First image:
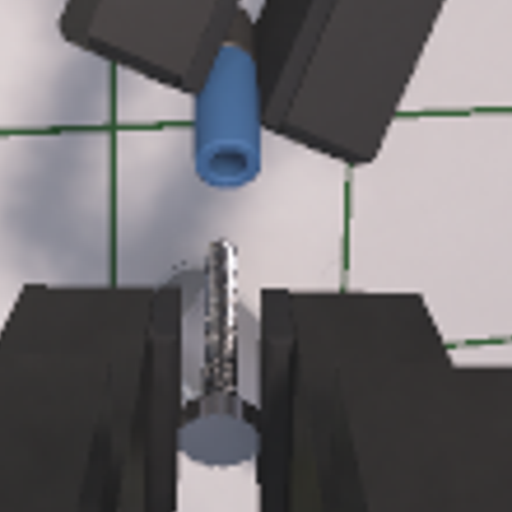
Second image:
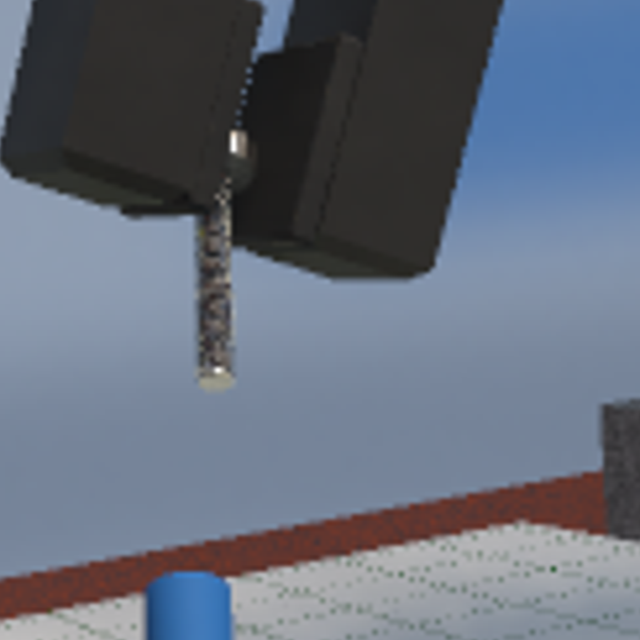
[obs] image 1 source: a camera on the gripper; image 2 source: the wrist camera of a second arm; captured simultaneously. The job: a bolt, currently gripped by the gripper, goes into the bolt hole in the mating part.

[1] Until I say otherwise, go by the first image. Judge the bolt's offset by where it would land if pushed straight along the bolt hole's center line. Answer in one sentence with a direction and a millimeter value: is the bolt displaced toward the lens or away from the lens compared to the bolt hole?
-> It is displaced 4 mm toward the lens.
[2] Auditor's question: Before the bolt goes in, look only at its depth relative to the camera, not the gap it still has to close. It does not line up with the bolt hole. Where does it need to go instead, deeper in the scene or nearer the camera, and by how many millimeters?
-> Deeper in the scene, 4 mm
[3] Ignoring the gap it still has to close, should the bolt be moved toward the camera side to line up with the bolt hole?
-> No
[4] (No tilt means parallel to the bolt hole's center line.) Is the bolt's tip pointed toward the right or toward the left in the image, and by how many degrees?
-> Toward the right, 2°
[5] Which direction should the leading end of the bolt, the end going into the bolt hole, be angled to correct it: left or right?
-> left
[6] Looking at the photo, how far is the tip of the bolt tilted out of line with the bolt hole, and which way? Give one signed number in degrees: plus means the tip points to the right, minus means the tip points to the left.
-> 2°
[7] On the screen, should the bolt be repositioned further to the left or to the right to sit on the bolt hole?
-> It should be repositioned further to the right.
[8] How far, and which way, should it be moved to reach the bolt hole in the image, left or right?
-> 1 mm right
